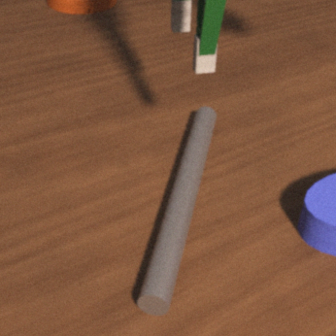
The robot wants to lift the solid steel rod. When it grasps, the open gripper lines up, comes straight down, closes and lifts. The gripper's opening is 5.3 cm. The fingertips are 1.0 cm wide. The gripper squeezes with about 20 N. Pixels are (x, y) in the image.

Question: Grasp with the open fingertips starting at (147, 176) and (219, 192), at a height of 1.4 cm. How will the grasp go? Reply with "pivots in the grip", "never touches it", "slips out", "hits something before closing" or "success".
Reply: slips out
